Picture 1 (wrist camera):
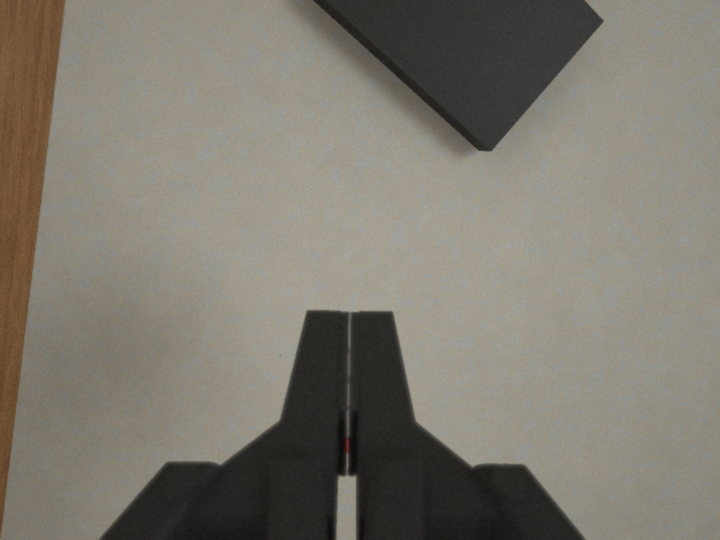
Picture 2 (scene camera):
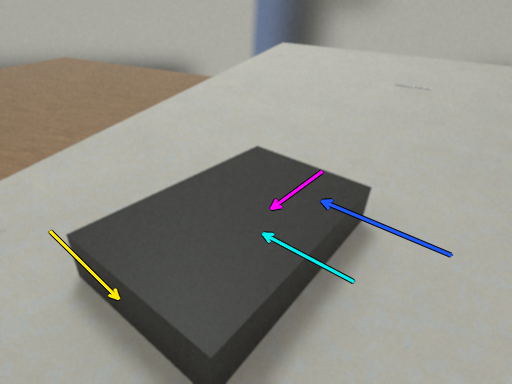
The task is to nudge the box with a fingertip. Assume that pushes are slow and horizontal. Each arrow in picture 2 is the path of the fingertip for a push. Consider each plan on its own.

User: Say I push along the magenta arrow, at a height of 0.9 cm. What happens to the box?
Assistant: It slides along with almost no turn.

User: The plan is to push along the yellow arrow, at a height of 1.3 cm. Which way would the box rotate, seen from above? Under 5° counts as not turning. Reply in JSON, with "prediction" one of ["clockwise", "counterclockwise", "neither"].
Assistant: {"prediction": "counterclockwise"}

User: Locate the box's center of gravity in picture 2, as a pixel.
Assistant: [242, 226]
